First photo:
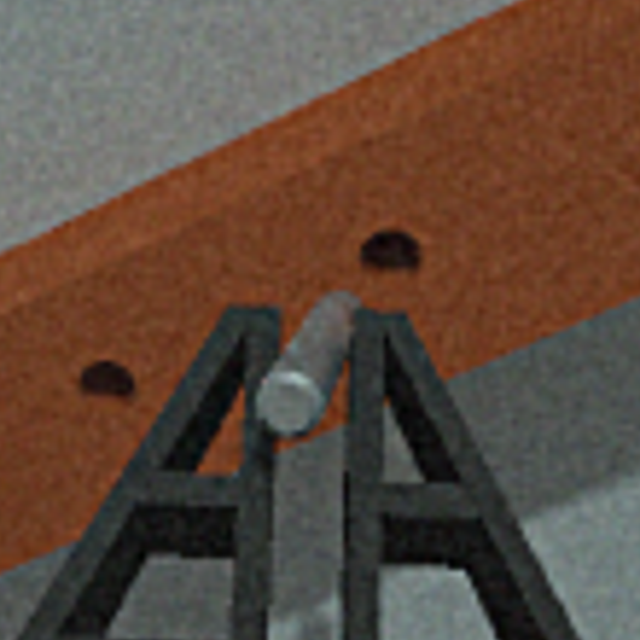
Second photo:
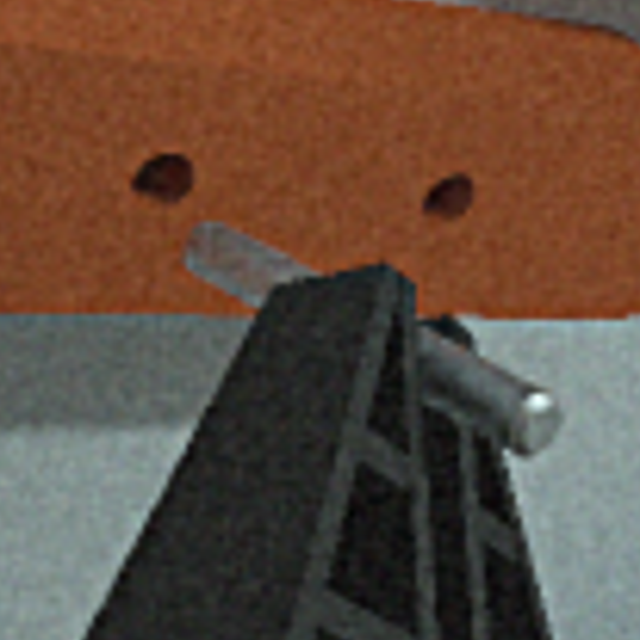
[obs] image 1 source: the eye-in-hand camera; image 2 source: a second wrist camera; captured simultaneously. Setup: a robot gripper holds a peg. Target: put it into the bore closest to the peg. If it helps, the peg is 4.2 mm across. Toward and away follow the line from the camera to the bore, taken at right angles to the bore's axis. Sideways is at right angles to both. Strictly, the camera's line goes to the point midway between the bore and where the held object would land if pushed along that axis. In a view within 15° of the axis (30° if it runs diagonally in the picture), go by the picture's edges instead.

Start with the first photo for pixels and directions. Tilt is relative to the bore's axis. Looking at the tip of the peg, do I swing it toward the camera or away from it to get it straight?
Toward
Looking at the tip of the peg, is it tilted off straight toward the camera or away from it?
Away
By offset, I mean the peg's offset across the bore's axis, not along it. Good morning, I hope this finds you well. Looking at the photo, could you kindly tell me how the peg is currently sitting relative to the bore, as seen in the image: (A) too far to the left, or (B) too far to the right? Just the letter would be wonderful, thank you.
A
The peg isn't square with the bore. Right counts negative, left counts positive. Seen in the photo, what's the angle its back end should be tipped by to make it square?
-4°
